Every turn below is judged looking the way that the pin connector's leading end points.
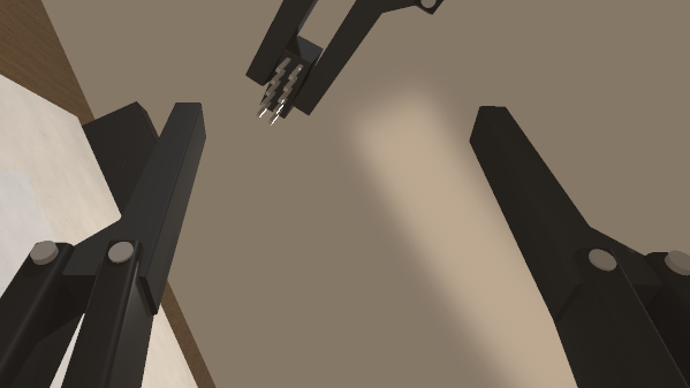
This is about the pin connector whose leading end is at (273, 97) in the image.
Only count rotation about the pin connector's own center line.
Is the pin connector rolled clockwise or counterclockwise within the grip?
Clockwise
